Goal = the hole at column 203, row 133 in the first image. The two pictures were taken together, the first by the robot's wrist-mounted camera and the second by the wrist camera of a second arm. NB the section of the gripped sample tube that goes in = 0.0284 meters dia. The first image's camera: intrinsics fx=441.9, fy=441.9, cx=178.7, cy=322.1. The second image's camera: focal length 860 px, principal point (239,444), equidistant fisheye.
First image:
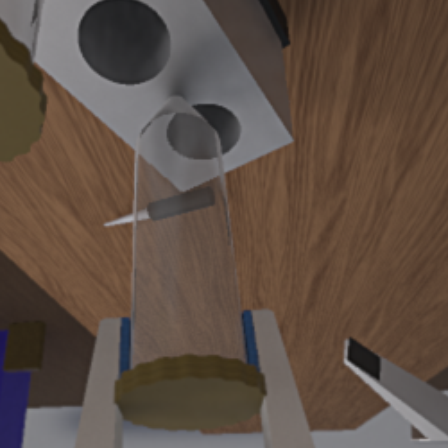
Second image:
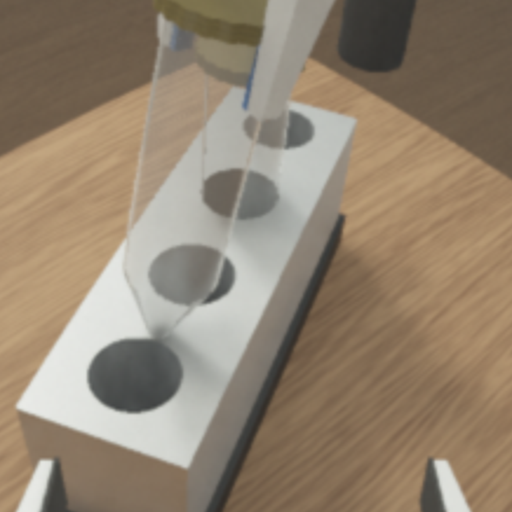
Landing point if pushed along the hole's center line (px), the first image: (175,103)
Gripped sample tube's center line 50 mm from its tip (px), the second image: (184,204)
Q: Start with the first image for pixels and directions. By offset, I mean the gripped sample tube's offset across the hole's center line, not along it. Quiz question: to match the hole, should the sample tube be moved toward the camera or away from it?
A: Away from it
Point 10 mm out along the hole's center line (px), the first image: (204,154)
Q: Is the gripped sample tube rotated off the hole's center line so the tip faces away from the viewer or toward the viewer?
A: Away
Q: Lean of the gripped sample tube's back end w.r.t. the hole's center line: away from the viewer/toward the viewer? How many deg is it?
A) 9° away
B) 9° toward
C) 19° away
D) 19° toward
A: B
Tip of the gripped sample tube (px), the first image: (175,104)
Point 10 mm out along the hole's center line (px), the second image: (133,353)
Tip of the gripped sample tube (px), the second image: (158,329)
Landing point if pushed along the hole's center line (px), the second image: (158,331)
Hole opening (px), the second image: (134,374)
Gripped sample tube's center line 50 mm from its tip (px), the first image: (180,205)
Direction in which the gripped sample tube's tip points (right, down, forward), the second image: [-0.21, 0.59, 0.78]
